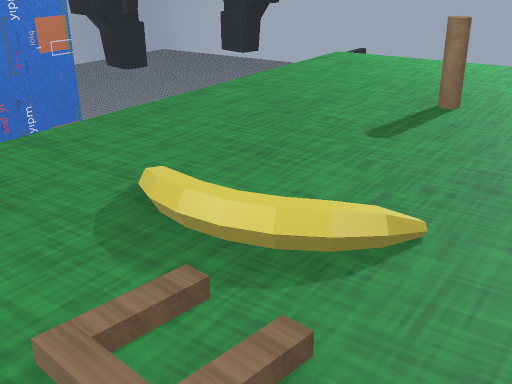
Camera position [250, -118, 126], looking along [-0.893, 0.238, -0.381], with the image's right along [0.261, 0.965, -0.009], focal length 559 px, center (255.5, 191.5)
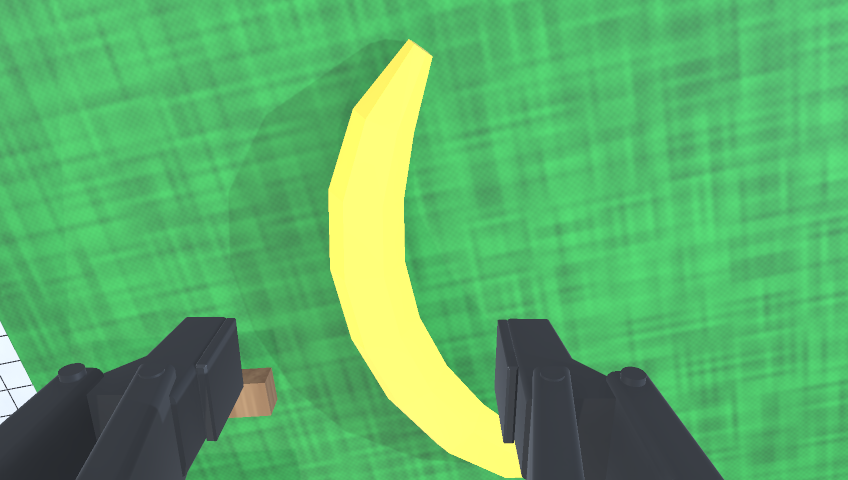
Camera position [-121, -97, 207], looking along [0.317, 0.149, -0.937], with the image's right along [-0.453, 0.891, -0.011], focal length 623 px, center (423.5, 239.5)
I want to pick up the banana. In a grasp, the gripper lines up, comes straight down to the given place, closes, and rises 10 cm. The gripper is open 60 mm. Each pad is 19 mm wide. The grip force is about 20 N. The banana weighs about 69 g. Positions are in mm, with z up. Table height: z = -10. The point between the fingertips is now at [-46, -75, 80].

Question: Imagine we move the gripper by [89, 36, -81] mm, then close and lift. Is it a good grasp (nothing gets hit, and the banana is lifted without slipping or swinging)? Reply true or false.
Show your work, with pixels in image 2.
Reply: Open fingertips: [300, 452] and [446, 453]
Their height above the table: 9 mm
Way in: a finger hits the banana at [459, 456].
Answer: false
